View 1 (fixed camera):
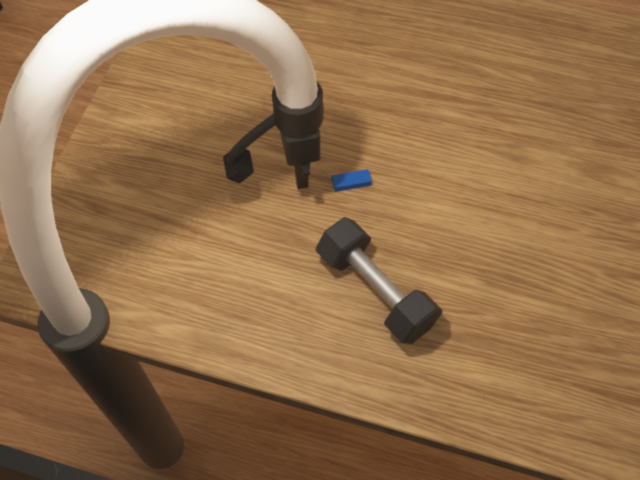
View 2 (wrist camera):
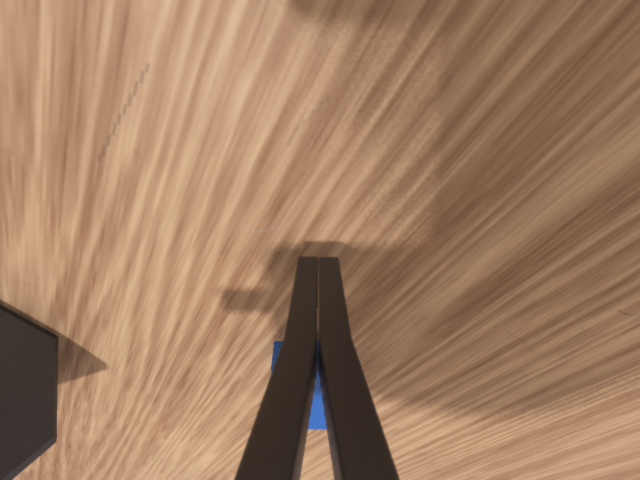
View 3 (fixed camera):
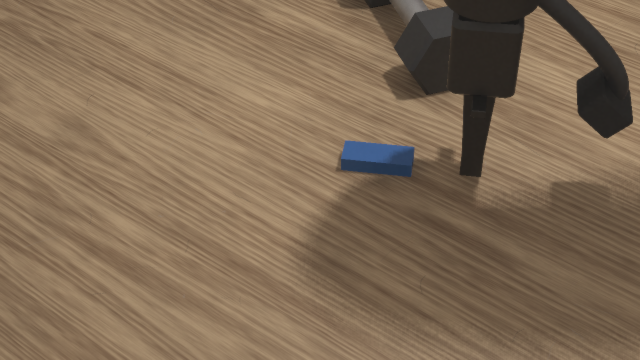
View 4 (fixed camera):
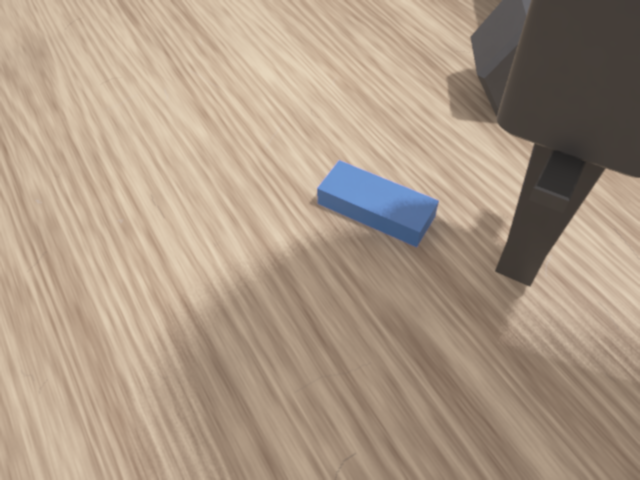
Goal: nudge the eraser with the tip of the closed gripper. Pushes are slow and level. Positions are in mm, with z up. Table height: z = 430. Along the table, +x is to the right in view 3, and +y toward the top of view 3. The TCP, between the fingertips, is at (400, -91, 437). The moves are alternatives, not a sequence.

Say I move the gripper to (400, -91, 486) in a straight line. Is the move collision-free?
Yes.

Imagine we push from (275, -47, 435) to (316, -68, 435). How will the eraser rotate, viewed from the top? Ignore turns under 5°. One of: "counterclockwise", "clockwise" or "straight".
straight

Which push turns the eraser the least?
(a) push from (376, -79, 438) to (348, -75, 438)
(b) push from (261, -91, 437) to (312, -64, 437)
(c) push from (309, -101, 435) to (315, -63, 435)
(a)

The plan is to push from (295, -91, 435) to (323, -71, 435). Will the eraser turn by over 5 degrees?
Yes

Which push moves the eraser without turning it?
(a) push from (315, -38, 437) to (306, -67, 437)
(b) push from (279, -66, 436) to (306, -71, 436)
(b)

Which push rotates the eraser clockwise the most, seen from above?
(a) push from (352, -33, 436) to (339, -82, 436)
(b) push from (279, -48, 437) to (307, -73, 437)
(a)
